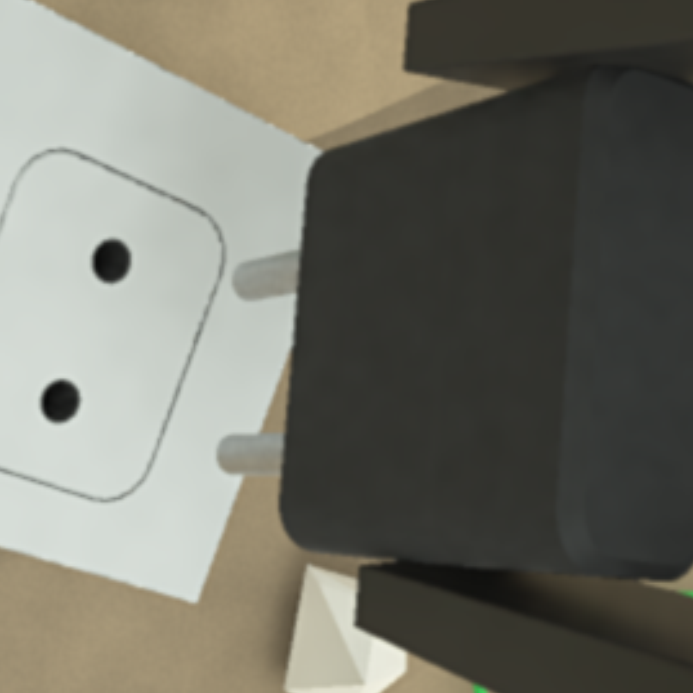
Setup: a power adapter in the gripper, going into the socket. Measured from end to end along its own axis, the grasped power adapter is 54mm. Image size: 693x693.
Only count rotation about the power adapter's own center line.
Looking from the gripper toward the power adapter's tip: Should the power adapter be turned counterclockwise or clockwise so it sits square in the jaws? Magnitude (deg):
8° counterclockwise
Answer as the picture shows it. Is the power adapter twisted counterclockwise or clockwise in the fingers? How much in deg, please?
8° clockwise
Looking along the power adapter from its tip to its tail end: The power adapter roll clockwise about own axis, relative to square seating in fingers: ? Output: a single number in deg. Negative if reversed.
-8
